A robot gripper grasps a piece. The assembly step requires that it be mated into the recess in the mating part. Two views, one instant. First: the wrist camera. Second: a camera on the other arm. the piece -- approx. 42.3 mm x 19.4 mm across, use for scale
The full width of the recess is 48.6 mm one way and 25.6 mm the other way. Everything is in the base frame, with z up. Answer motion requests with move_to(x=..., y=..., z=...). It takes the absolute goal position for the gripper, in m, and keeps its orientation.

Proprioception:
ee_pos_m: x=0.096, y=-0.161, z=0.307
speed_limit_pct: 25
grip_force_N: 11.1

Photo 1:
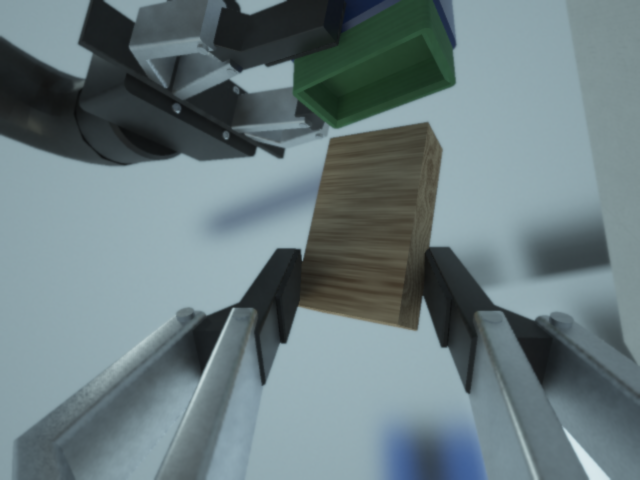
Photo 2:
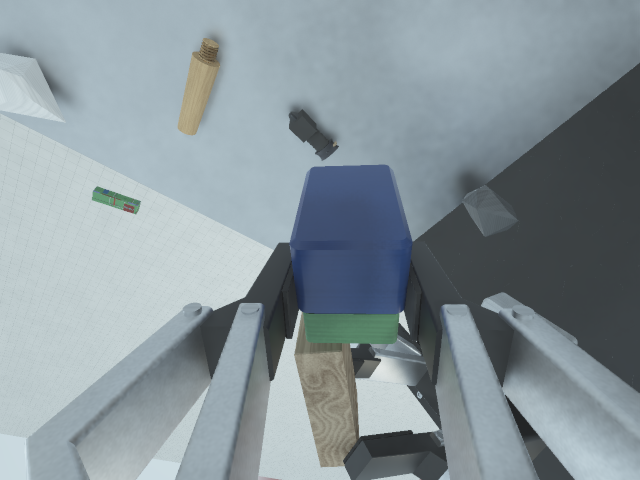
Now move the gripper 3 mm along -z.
move_to(x=0.096, y=-0.161, z=0.304)

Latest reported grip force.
11.1 N
